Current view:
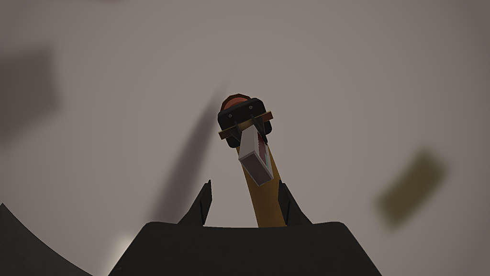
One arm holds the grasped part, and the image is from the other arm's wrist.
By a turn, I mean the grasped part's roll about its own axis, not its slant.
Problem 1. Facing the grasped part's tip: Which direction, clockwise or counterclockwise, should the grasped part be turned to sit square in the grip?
clockwise

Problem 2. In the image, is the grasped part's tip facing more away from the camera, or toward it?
toward
